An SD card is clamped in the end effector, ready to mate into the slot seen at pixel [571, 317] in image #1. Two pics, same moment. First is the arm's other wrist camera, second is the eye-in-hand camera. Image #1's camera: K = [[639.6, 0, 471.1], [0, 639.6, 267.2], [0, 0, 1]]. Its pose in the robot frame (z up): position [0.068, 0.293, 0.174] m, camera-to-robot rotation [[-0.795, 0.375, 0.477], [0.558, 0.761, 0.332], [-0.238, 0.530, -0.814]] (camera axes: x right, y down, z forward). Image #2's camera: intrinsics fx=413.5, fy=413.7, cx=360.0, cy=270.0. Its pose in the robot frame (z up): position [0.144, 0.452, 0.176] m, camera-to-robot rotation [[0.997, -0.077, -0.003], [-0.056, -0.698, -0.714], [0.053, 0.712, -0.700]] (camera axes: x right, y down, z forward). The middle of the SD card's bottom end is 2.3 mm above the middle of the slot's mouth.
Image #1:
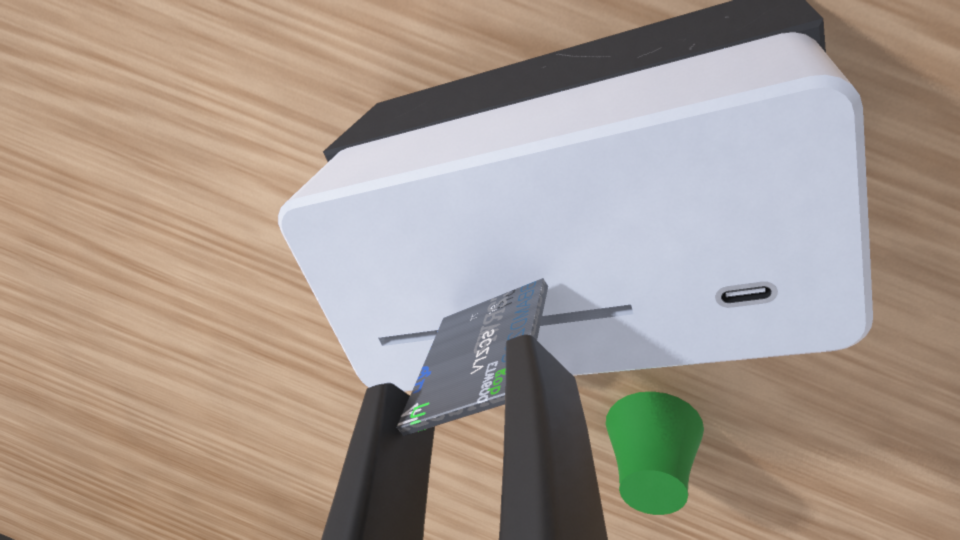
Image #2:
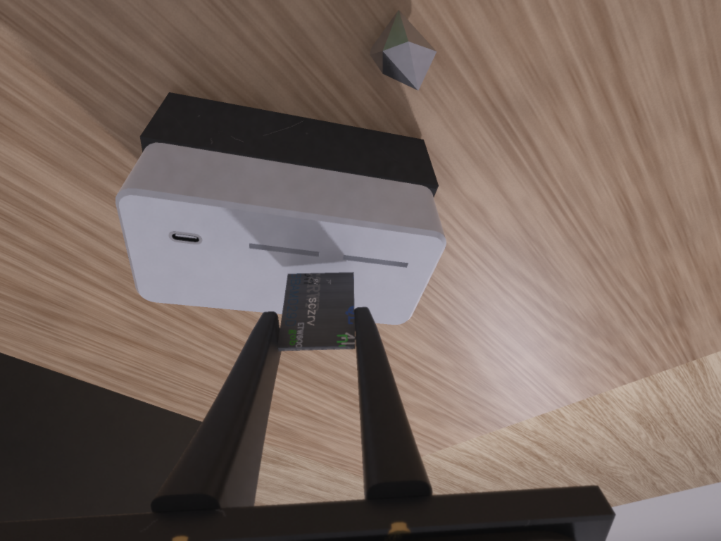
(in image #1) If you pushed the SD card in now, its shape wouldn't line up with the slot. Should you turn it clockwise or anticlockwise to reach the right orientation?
Turn it clockwise.

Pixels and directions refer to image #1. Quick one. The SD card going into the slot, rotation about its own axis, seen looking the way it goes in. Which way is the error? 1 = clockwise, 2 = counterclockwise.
2

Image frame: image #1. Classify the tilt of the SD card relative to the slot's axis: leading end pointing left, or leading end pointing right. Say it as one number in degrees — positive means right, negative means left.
-1

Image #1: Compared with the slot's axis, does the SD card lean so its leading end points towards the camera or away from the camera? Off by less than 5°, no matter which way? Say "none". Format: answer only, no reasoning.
none
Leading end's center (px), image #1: [493, 302]
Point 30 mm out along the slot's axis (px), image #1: [551, 425]
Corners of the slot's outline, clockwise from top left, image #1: [513, 319], [631, 304], [633, 314], [516, 329]
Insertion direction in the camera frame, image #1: [0.24, -0.53, 0.81]
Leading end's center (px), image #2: [321, 274]
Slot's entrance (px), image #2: [284, 250]
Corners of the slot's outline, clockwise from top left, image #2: [249, 243], [320, 251], [319, 256], [249, 248]
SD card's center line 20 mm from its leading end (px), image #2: [318, 317]
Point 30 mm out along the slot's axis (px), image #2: [277, 318]
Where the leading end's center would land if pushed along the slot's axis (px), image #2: [321, 270]
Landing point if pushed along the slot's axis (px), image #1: [496, 295]
